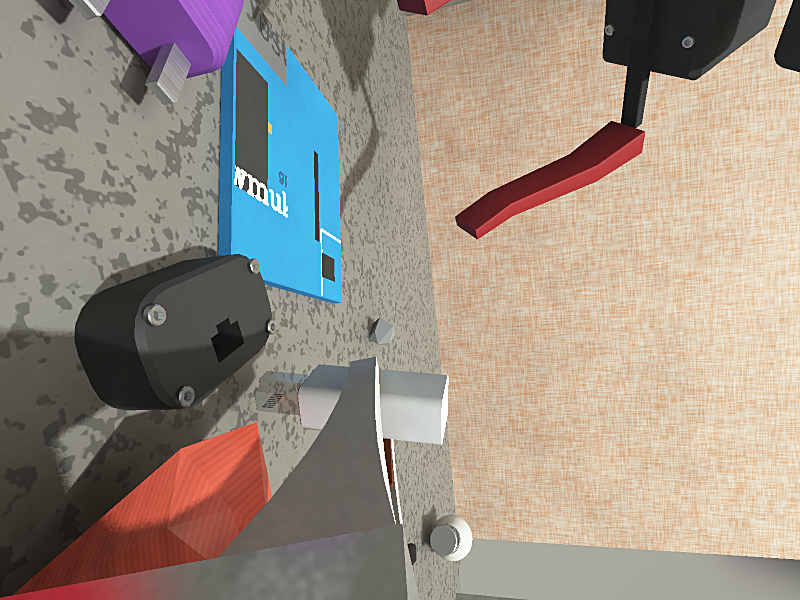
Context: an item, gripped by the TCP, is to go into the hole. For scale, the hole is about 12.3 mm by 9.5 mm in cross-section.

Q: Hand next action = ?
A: Swing the item's back end 7° up in the image and 3° toward the camera, pivoting on its tip. Move the item 15 mm up in the image and 15 mm toward the camera. Then guide it straight in.

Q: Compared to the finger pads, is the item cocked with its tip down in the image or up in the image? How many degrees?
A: Up, 9°
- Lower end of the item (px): (264, 390)
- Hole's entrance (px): (228, 340)
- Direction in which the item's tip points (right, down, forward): [-0.98, -0.04, 0.21]
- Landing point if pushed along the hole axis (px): (260, 390)
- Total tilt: 7°
